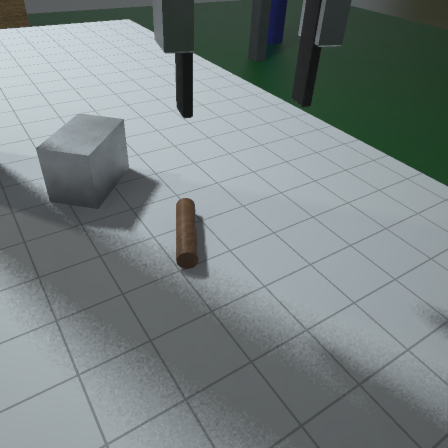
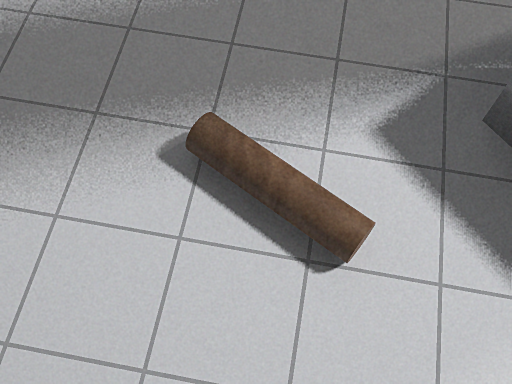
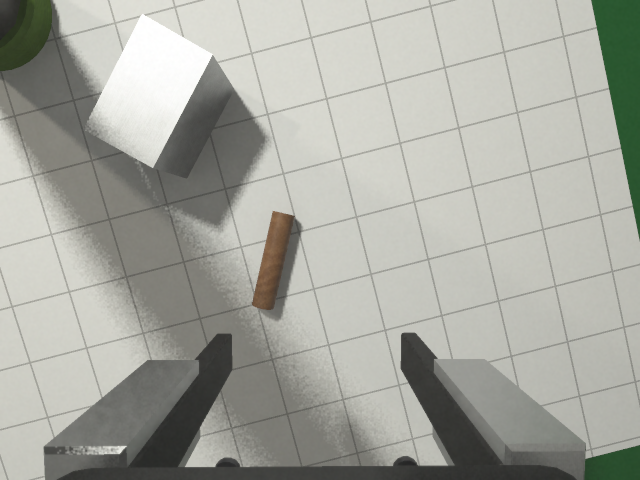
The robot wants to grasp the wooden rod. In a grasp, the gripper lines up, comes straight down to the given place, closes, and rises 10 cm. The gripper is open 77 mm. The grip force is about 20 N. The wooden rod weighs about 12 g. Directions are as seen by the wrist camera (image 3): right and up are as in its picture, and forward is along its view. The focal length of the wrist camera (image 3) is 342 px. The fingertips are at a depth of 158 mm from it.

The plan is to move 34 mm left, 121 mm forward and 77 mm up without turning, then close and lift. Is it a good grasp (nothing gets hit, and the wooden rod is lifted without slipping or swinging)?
Yes.
